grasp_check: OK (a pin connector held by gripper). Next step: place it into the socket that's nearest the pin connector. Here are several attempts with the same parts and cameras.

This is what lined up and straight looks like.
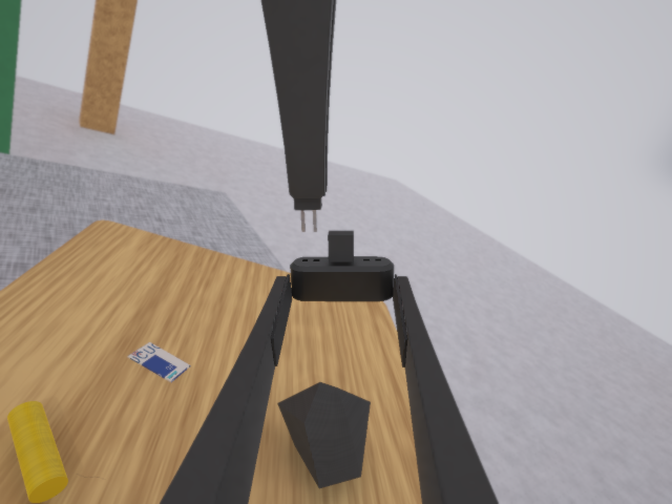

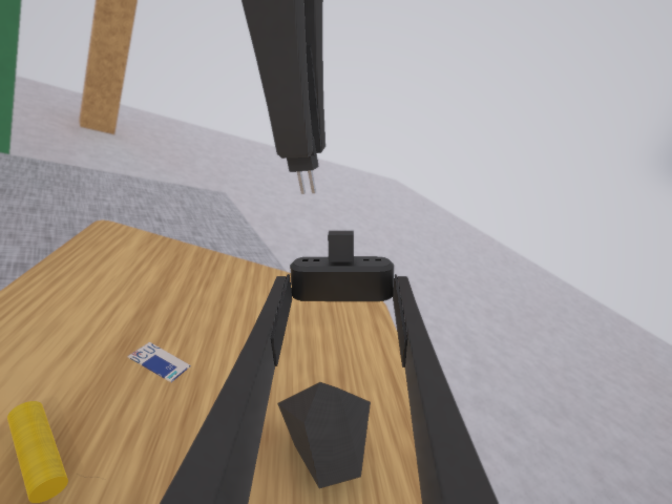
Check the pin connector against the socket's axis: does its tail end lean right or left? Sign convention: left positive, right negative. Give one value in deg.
8.2

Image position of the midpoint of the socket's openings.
[310, 259]

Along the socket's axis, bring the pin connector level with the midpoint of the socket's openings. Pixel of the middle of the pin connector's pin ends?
[311, 256]

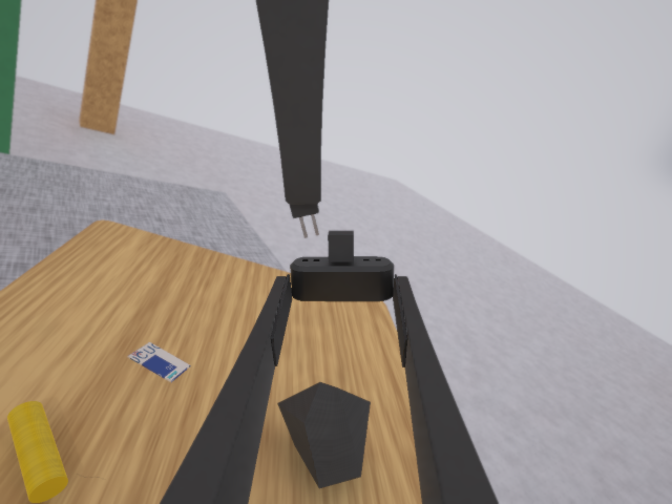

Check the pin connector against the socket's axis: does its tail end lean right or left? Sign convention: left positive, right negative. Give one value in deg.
11.2

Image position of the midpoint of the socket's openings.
[310, 259]

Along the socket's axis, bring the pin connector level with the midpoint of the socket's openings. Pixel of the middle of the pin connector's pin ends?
[313, 260]

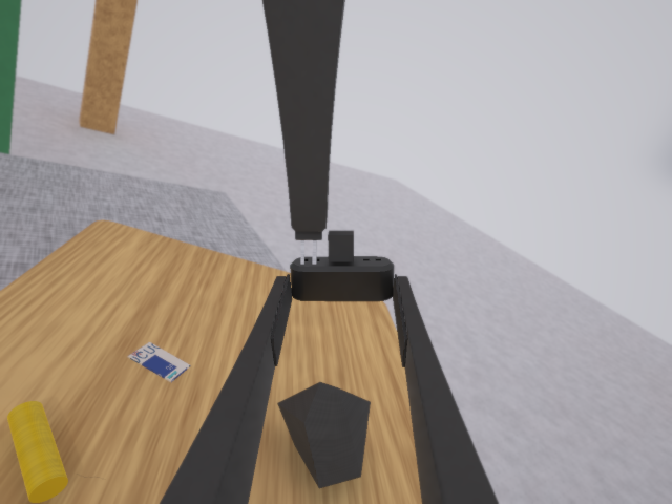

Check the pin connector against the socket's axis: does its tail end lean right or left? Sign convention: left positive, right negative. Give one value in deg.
-3.2

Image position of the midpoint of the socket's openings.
[310, 259]

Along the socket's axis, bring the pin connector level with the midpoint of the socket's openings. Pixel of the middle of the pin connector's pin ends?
[308, 266]

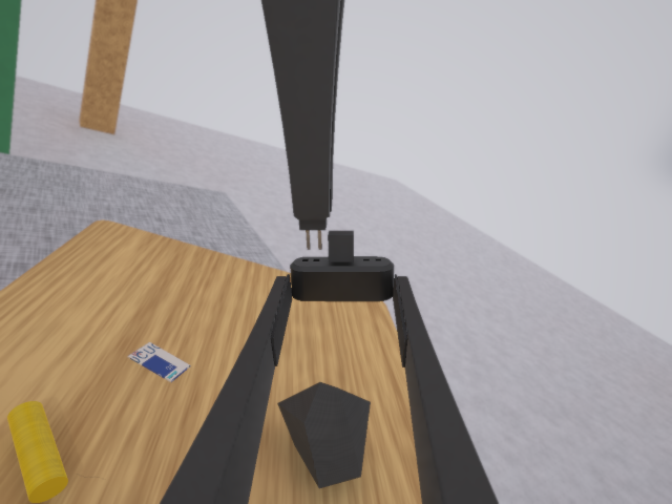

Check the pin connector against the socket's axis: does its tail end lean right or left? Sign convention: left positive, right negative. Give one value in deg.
0.9

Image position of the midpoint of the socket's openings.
[310, 259]

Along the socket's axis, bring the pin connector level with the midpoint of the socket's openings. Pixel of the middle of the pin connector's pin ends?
[315, 259]

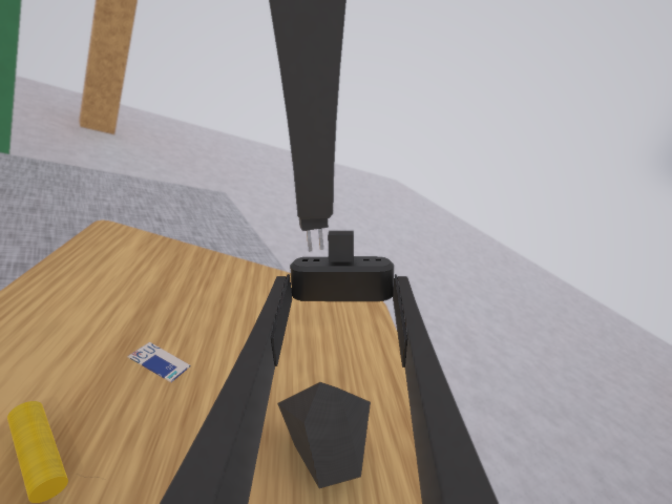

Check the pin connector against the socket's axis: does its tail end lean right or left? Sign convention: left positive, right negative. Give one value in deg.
2.9

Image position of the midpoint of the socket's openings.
[310, 259]

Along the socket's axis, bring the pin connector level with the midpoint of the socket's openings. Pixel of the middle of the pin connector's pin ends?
[316, 262]

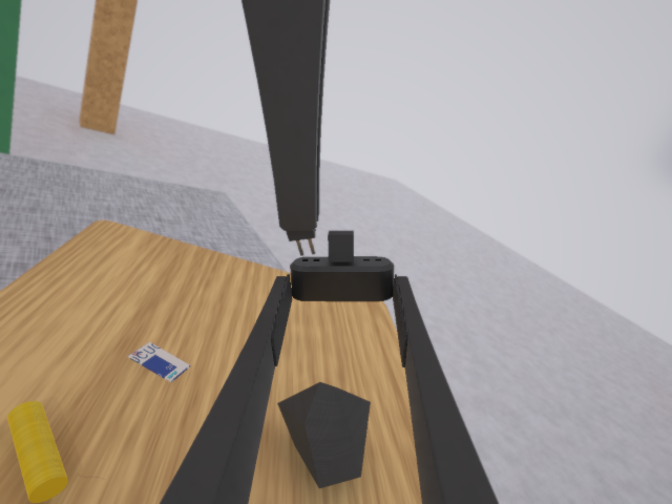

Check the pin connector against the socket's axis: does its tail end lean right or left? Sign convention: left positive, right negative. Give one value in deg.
10.5

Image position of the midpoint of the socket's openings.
[310, 259]

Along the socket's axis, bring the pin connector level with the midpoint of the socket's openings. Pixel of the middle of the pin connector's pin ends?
[308, 260]
